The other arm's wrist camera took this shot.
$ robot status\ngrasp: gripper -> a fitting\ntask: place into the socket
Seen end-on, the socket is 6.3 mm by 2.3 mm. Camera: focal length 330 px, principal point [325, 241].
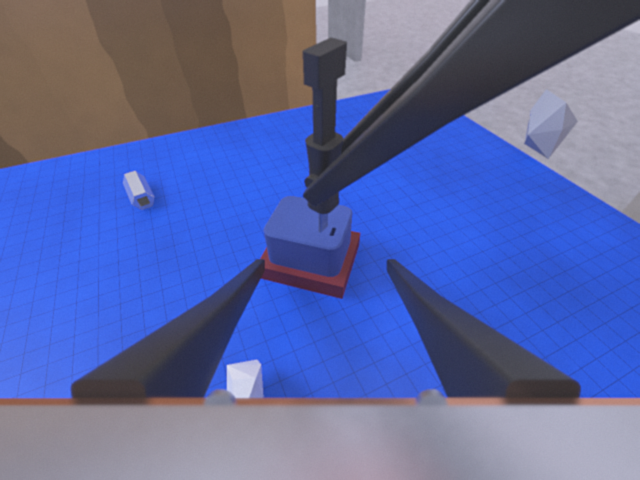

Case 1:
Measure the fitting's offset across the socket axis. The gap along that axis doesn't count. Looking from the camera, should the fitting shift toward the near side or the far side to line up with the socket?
Far side
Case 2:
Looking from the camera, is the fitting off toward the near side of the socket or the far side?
Near side
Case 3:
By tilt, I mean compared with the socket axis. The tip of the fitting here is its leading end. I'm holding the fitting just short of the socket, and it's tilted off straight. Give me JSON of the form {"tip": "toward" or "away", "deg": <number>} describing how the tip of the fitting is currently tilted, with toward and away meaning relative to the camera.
{"tip": "away", "deg": 2}
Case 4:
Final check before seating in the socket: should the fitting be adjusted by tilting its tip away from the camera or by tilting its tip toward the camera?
It should be adjusted by tilting its tip 2° toward the camera.
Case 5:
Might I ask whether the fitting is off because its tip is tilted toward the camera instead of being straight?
No
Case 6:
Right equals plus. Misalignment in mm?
-4.8 mm
